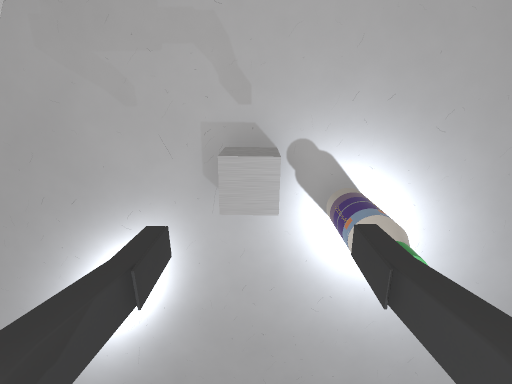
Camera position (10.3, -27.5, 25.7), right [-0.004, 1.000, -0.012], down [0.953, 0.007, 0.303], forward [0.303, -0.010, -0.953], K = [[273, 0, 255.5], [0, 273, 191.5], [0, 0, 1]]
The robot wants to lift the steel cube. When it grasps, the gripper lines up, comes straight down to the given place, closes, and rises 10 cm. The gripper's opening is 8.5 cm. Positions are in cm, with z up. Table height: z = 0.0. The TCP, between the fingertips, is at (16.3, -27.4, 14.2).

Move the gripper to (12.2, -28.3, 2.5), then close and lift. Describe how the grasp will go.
The fingers miss it, and close on air.

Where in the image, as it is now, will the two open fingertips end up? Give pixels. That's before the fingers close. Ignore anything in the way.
(197, 129) and (299, 128)

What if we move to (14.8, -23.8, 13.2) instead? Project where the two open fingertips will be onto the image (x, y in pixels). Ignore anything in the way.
(245, 203) and (422, 202)

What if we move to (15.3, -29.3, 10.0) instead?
(158, 192) and (298, 190)

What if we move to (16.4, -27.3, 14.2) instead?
(171, 243) and (353, 241)

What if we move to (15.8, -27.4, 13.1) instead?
(176, 221) and (346, 219)
